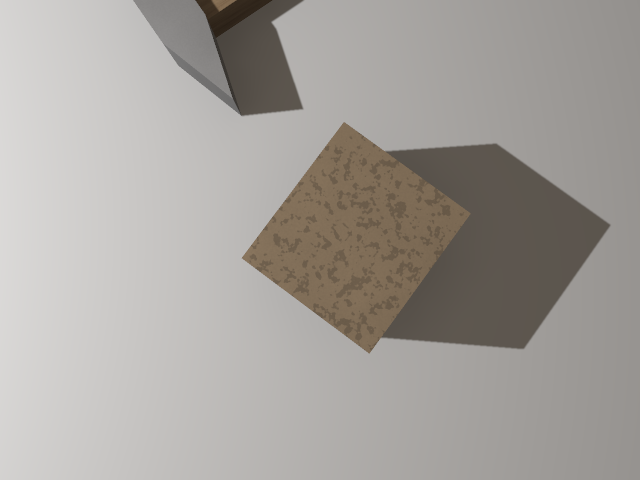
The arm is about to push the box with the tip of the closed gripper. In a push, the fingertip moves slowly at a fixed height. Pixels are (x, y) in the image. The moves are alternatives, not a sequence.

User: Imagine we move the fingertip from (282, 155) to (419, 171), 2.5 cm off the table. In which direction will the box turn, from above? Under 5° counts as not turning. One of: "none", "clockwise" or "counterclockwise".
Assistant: clockwise

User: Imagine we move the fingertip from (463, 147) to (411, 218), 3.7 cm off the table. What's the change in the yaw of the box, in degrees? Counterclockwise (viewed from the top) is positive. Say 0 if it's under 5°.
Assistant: -14

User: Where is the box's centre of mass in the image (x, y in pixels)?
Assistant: (352, 240)

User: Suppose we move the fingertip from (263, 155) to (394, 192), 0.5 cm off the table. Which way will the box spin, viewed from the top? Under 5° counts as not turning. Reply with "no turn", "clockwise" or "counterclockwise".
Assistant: clockwise

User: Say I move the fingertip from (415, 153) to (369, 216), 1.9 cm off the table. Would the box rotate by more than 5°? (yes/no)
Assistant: no

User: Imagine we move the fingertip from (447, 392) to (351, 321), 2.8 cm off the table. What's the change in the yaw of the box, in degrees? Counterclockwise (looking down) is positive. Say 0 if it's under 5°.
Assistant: -15
